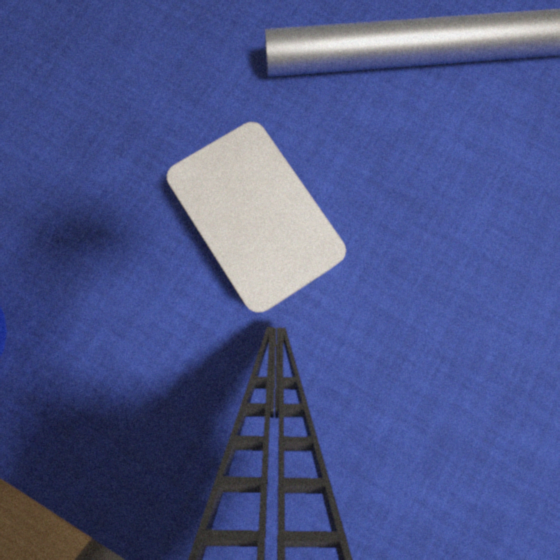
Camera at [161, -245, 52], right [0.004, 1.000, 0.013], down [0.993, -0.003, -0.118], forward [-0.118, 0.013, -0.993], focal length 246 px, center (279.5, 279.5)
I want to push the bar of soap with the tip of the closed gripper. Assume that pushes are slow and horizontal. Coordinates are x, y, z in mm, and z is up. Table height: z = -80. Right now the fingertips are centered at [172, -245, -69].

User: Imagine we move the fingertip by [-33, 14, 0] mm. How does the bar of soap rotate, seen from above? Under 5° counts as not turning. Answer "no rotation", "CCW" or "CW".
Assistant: CCW

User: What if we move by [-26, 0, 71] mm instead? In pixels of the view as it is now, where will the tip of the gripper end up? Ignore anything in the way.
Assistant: [275, 232]

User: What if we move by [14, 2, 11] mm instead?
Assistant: [281, 366]

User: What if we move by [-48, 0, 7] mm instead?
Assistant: [276, 230]
